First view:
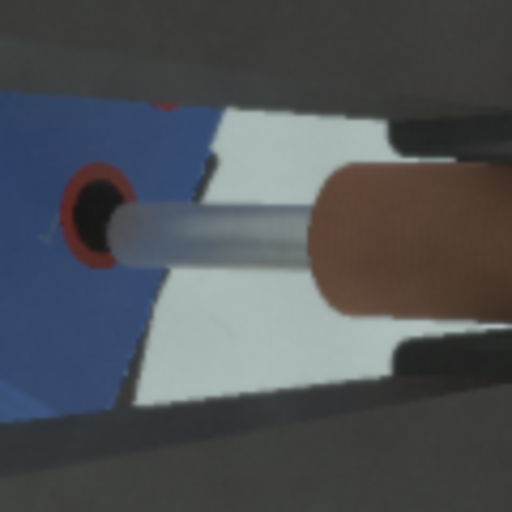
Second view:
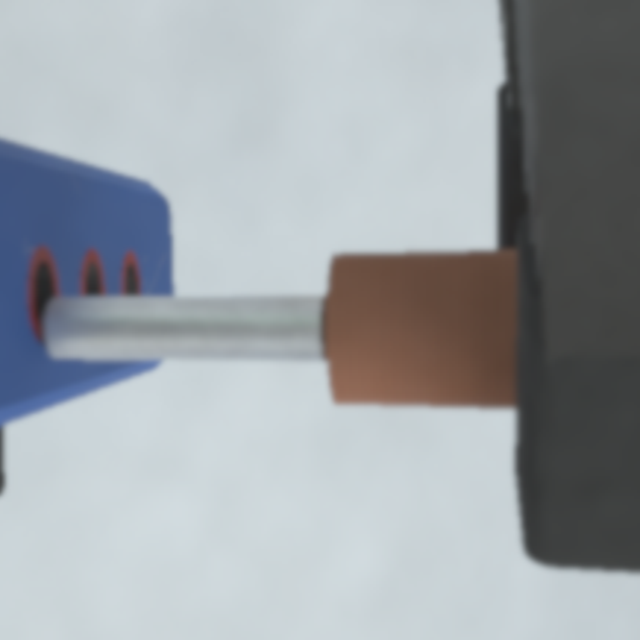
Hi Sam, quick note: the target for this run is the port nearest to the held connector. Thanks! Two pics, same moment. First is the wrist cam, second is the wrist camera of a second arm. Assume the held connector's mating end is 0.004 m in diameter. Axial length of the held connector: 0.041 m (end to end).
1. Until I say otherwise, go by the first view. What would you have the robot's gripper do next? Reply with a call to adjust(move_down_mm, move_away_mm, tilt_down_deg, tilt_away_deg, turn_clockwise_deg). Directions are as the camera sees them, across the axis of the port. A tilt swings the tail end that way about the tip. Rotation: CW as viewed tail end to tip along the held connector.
adjust(-1.2, -1.8, -2, 0, 0)
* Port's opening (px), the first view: (100, 216)
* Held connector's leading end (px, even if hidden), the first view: (124, 234)
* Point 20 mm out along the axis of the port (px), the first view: (363, 206)
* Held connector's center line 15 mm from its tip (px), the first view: (314, 238)
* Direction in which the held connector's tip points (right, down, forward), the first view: [-0.88, -0.01, 0.48]
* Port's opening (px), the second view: (43, 295)
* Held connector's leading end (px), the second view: (47, 327)
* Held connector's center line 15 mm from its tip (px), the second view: (282, 328)
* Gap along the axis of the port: 0.2 mm
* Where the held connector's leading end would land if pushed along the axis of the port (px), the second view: (44, 327)
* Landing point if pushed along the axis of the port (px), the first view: (121, 234)

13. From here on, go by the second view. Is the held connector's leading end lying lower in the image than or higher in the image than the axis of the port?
Lower
